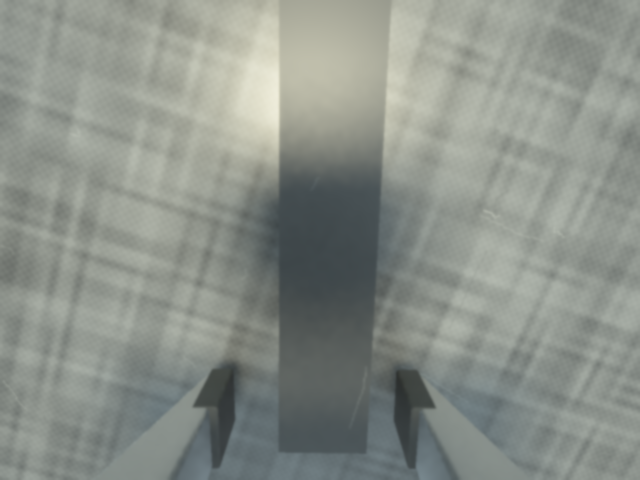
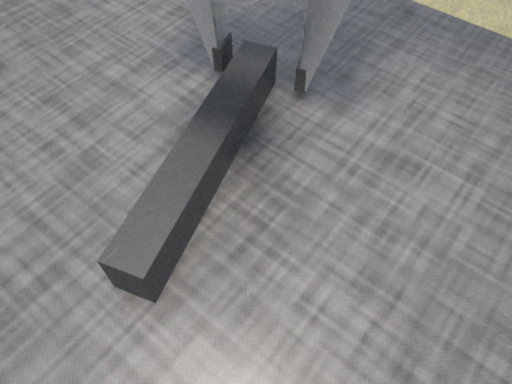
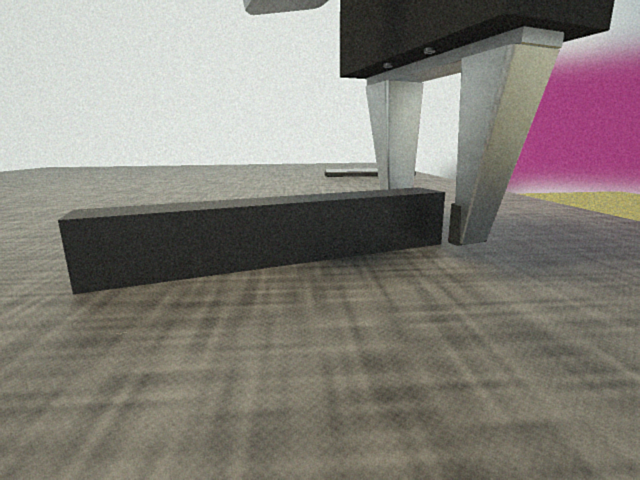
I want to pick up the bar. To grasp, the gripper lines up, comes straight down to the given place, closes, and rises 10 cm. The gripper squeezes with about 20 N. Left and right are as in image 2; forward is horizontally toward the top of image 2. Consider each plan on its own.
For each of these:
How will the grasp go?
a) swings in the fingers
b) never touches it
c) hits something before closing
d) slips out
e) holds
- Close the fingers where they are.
e
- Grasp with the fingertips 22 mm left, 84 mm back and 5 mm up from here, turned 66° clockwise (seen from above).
c
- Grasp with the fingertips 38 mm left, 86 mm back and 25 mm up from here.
b
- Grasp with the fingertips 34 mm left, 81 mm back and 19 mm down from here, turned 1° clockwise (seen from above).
c
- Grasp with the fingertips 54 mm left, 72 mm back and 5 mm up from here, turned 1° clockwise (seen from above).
c
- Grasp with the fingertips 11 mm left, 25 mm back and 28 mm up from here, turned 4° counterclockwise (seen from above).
b
